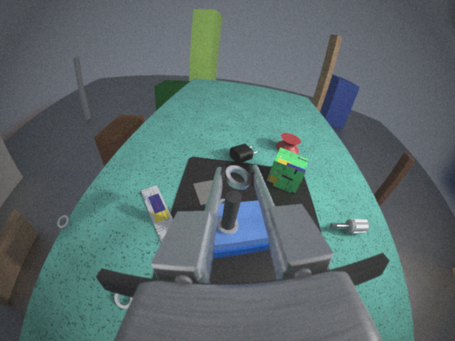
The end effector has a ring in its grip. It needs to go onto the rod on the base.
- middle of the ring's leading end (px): (236, 179)
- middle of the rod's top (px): (233, 196)
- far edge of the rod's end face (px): (235, 190)
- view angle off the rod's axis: 41 degrees
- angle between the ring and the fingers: 68 degrees
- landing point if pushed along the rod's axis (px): (233, 191)
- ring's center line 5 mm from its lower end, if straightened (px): (237, 175)
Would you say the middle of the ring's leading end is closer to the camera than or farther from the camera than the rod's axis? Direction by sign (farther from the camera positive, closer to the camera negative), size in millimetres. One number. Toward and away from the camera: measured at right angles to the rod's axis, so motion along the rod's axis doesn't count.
6
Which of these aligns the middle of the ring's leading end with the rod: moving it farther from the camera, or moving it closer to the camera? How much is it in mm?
closer, 6 mm
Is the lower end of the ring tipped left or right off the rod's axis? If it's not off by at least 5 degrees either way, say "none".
left
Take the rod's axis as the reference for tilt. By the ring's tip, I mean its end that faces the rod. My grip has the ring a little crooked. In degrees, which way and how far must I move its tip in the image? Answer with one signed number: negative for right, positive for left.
-15°
